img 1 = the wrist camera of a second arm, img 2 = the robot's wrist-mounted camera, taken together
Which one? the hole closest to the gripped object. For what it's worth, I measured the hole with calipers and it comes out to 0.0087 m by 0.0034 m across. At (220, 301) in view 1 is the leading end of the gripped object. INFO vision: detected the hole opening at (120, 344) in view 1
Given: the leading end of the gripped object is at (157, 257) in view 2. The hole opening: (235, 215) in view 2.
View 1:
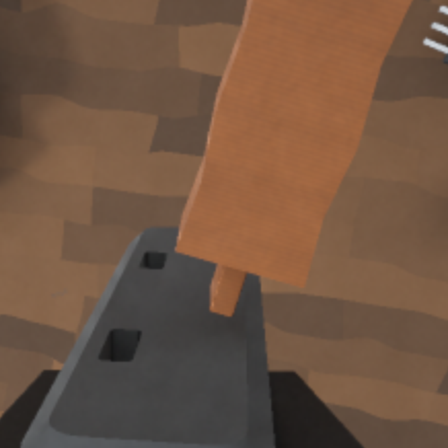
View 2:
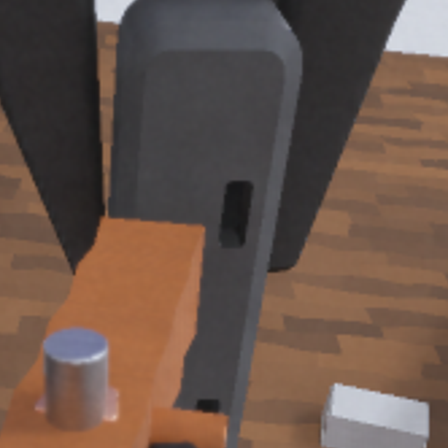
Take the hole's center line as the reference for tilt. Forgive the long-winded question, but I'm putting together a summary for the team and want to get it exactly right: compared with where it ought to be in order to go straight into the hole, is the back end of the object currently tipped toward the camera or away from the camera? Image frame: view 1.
Toward
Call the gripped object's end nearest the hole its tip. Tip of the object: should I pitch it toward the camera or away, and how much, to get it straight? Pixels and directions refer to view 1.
Toward, 2°
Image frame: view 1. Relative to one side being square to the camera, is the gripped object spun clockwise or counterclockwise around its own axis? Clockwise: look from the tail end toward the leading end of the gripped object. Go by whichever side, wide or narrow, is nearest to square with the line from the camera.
Counterclockwise
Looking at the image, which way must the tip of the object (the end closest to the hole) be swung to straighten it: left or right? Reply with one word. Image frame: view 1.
right
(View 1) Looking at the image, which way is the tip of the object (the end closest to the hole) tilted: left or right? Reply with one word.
left
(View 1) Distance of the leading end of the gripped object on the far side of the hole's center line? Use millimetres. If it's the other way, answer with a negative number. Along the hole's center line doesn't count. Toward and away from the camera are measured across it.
3.1
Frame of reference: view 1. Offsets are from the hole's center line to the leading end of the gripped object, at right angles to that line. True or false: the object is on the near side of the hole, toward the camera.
False
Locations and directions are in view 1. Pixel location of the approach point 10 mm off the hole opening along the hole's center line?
(120, 244)
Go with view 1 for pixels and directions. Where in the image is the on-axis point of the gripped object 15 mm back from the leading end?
(270, 151)
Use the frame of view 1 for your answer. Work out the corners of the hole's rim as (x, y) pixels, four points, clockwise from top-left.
(110, 328), (142, 330), (131, 362), (96, 360)
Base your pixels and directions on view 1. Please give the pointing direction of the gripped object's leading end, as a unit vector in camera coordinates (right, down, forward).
[-0.26, 0.85, 0.46]
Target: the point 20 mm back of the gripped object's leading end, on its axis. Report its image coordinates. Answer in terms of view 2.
(127, 338)
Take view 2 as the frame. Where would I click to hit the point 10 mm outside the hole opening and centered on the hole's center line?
(247, 252)
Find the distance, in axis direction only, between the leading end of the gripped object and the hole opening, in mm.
3.7
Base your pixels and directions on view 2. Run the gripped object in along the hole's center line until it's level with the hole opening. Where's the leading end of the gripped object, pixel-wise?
(155, 243)
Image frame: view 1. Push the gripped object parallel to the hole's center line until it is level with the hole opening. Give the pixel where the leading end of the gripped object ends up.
(218, 336)
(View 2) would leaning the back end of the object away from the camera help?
yes
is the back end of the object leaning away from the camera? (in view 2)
no
